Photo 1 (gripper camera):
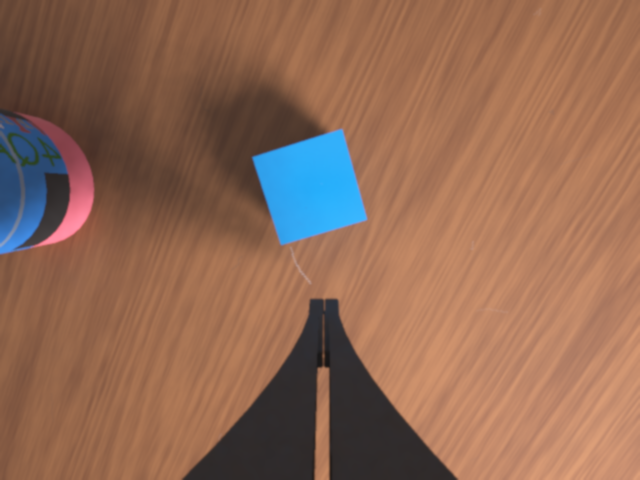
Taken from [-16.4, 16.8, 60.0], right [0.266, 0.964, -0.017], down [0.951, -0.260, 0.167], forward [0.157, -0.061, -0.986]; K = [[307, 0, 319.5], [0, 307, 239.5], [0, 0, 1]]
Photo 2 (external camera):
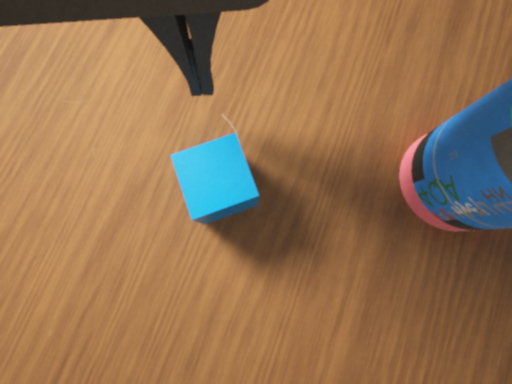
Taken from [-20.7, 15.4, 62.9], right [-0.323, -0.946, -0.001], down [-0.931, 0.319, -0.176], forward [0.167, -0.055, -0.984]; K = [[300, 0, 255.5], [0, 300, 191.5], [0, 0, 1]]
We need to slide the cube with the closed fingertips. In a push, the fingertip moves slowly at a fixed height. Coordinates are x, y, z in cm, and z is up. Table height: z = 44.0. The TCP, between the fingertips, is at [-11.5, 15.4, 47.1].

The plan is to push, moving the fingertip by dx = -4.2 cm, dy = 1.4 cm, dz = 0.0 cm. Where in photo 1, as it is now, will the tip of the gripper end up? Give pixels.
[330, 205]

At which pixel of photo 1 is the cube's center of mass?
[312, 188]

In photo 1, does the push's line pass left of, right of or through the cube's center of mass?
Right of it

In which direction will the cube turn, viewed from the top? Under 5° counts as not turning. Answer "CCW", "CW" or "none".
CCW

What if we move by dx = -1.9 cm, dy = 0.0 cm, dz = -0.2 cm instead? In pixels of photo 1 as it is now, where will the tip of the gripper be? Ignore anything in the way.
[312, 264]

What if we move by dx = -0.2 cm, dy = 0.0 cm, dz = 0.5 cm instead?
[323, 307]

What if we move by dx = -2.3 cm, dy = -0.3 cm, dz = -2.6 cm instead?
[307, 246]

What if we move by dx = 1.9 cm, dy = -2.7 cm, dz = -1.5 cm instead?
[281, 342]

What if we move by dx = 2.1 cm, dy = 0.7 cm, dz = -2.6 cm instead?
[346, 320]
